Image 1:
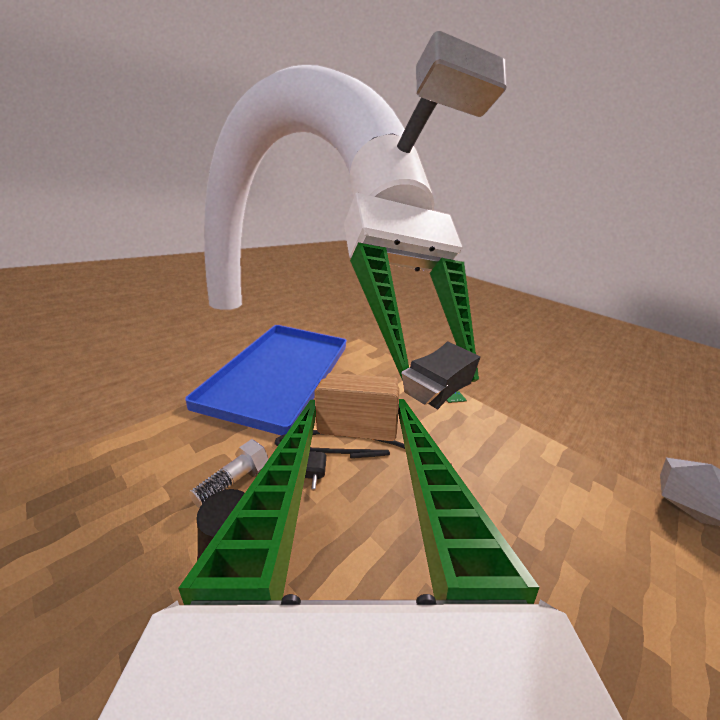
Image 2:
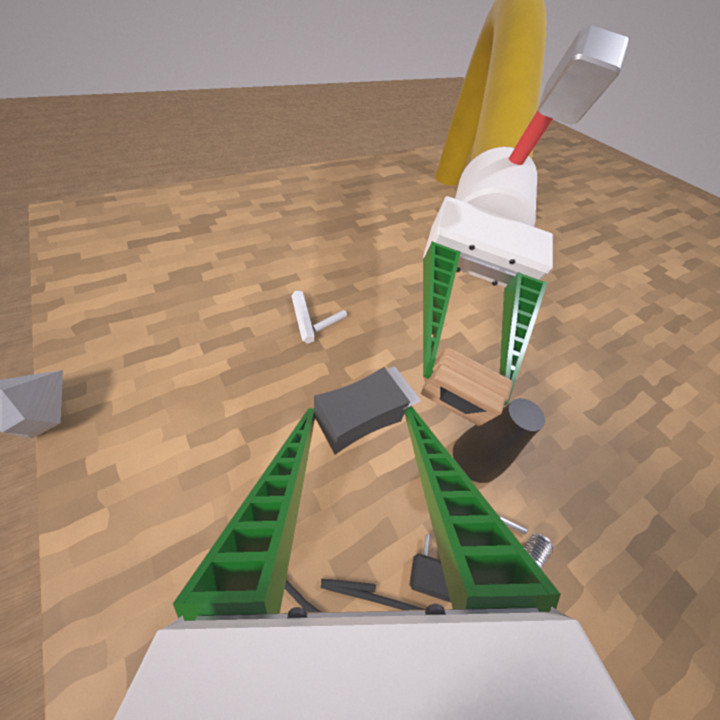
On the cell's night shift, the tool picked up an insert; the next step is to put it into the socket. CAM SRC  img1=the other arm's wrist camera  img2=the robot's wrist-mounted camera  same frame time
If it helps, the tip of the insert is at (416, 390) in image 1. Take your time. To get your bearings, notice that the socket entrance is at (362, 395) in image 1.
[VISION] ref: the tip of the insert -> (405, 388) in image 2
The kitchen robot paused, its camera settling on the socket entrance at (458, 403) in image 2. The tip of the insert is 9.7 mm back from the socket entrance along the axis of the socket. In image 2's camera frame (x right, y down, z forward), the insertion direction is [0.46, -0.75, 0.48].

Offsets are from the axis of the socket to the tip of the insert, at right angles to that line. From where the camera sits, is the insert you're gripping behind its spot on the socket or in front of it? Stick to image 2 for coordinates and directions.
In front

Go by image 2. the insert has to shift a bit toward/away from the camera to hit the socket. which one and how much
away, 7.4 mm

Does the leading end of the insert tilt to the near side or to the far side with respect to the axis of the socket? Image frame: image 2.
Far side

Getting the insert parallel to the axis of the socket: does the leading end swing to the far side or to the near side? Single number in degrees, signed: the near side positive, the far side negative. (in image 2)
10

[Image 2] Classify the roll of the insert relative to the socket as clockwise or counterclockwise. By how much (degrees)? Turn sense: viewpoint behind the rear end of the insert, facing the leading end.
Counterclockwise, 10°

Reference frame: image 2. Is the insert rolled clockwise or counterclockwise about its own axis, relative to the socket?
Counterclockwise

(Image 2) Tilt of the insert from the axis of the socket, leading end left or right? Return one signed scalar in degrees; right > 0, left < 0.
33

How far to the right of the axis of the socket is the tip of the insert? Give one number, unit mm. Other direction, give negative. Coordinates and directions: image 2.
-33.0

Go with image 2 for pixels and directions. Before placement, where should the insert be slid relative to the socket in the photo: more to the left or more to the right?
It should be slid more to the right.
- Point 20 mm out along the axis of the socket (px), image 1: (366, 381)
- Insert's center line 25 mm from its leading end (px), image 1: (436, 377)
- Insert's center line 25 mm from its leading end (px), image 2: (371, 404)
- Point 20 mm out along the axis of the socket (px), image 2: (448, 429)
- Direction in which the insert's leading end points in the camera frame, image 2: [0.86, -0.34, 0.38]
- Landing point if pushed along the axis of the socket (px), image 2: (411, 376)
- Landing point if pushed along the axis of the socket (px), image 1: (416, 398)

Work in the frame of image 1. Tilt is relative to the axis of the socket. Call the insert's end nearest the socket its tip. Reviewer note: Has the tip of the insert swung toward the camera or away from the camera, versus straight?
The tip has swung 7° away from the camera.
